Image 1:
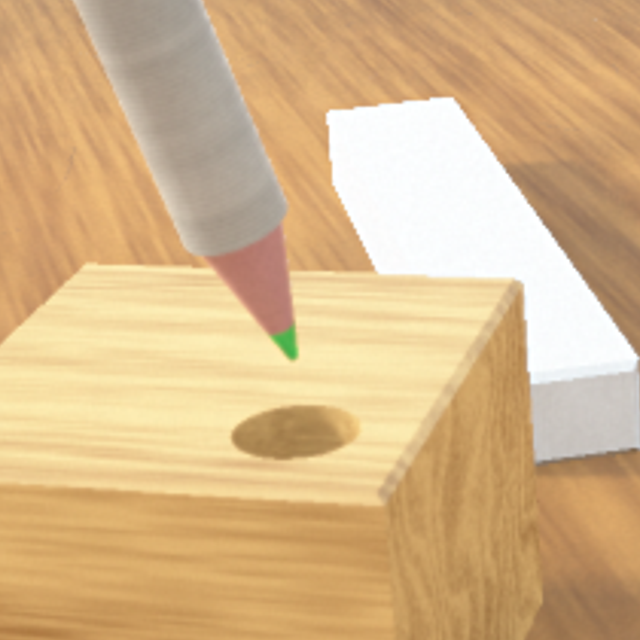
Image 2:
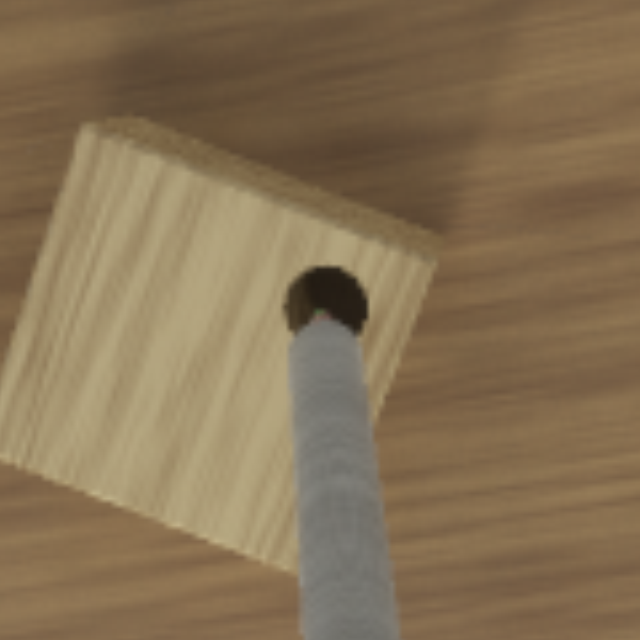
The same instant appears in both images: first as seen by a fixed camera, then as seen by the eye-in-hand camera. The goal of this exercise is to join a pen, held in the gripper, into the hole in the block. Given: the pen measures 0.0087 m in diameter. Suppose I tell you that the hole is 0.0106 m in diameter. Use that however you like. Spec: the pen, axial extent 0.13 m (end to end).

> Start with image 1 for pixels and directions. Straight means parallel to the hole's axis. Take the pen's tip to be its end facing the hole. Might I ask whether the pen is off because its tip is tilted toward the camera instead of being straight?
No
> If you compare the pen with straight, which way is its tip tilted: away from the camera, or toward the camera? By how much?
Away from the camera, 8 degrees
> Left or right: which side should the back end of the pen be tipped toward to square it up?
Right
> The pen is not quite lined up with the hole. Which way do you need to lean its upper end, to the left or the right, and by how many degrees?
To the right, 16°
